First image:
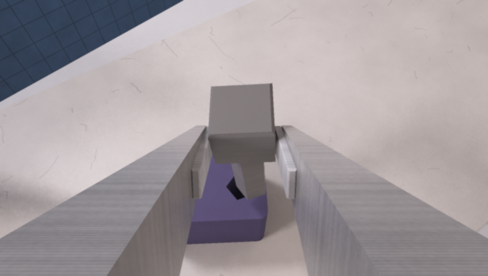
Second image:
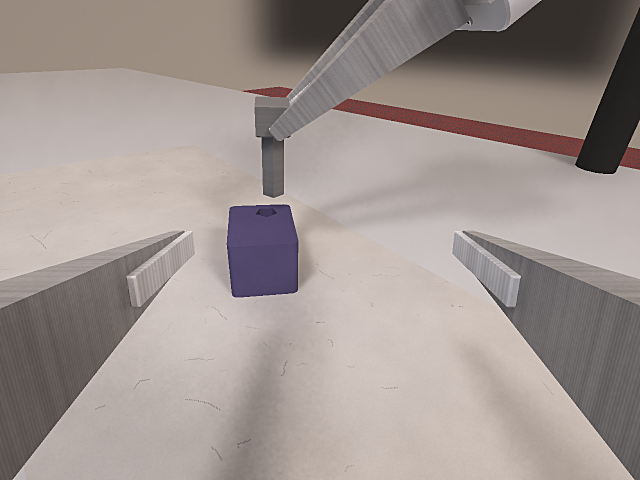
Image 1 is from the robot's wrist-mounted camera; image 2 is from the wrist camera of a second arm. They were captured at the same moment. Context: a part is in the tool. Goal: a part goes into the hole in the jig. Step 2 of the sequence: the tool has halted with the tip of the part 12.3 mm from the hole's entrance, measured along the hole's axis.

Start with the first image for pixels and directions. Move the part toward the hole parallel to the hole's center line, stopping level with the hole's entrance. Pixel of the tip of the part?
(251, 195)

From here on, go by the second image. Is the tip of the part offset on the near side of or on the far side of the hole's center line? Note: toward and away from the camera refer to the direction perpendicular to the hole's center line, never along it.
far side

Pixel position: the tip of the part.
(273, 192)

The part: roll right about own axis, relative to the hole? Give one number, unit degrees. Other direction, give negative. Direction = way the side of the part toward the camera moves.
-3

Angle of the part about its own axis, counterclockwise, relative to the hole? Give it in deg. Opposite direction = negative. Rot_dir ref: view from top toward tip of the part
-3

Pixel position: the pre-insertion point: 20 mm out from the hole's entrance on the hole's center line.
(265, 185)

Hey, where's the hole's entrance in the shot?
(266, 212)

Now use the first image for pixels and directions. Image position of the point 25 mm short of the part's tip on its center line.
(248, 161)

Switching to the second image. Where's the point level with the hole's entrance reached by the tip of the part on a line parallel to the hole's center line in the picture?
(273, 208)

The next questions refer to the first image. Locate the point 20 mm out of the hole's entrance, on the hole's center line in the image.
(241, 168)

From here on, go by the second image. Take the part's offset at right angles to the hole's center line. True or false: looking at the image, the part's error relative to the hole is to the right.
True

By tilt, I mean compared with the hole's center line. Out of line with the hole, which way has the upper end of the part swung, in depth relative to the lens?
Toward the lens

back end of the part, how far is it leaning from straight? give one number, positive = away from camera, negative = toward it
-5°

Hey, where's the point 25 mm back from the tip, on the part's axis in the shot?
(272, 159)

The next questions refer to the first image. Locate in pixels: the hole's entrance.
(241, 186)

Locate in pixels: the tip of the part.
(252, 185)

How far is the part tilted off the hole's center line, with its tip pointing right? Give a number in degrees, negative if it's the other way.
5
